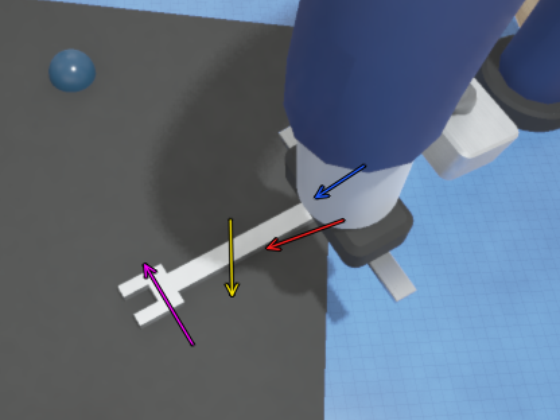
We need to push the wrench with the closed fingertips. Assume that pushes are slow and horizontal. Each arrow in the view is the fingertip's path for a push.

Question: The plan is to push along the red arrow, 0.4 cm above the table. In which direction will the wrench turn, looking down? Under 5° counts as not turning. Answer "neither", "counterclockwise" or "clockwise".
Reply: neither
